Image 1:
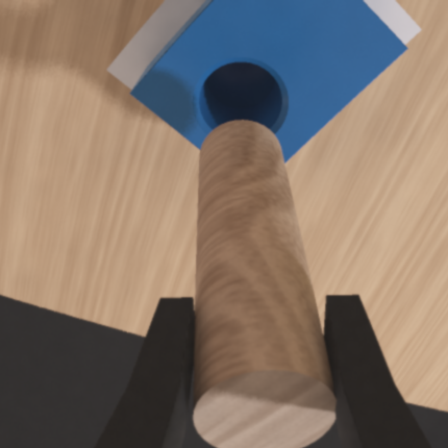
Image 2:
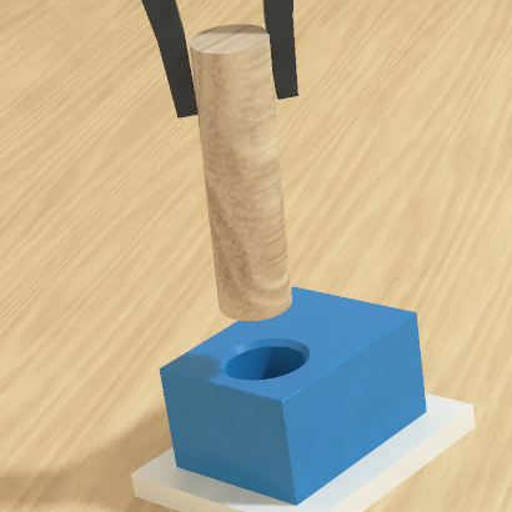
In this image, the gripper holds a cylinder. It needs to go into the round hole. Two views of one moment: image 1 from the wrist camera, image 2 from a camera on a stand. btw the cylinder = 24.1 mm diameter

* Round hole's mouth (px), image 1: (240, 103)
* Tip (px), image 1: (240, 157)
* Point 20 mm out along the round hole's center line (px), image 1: (240, 123)
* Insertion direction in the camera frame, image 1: [-0.02, -0.57, 0.82]
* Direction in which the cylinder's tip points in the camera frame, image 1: [-0.06, -0.64, 0.77]
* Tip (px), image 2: (255, 302)
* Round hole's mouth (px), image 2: (264, 358)
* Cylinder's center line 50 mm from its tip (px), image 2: (241, 164)
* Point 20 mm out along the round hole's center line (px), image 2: (256, 305)
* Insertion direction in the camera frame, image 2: [0.18, 0.88, 0.45]
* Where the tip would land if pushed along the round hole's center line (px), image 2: (265, 370)
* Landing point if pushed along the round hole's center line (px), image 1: (240, 129)
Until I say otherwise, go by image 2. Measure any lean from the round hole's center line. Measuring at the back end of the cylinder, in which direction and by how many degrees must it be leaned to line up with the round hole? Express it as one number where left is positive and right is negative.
+2°
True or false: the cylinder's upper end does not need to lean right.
true
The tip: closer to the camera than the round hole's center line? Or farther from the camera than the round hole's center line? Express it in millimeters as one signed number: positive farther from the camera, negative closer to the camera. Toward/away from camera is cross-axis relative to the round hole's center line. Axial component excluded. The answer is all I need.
-8.9
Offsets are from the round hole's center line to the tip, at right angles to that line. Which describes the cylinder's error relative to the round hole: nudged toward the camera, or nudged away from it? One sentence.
It's nudged toward the camera.
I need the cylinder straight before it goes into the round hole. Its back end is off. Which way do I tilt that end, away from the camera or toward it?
Away from the camera.
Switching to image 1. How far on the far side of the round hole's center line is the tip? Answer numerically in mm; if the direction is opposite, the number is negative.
8.9
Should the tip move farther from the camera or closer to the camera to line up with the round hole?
Closer
